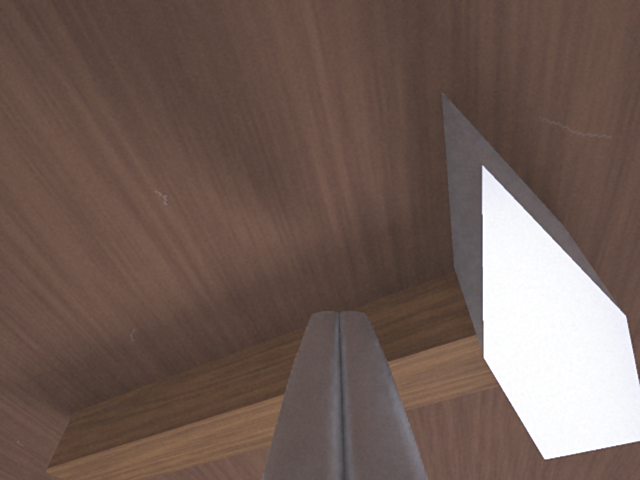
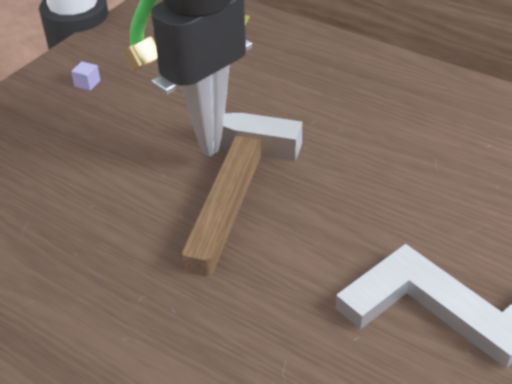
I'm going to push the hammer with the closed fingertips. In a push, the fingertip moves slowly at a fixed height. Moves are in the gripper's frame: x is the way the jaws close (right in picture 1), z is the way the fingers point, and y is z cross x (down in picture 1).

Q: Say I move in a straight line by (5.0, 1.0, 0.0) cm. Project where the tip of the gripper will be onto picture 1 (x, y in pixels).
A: (525, 343)

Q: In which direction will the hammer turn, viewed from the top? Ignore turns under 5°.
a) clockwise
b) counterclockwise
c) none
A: c
